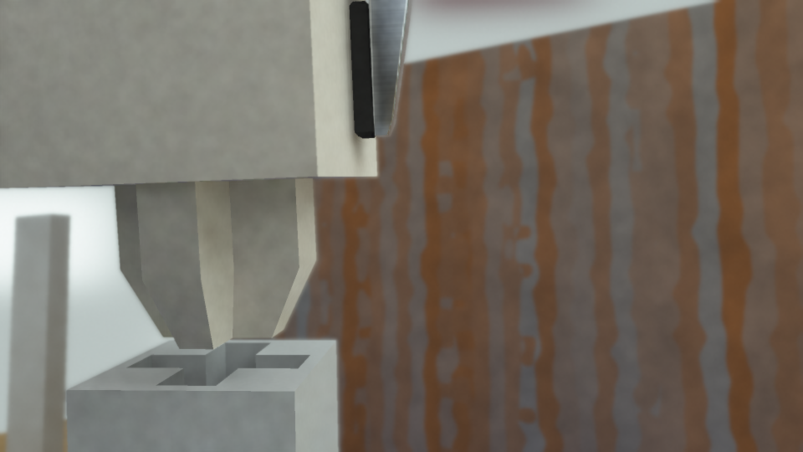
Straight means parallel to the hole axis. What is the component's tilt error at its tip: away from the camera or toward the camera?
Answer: The tip is off by 2° away from the camera.
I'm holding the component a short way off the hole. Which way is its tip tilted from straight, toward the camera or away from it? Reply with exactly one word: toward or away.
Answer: away
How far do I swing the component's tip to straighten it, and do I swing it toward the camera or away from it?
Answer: 2°, toward the camera
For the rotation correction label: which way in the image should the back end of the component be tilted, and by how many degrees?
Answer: Right, 2°
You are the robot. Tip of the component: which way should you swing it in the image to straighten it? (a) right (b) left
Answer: b
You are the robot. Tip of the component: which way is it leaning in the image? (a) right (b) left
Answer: a
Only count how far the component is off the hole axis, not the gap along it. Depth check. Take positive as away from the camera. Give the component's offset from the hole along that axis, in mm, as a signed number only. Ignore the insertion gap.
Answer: -9.4
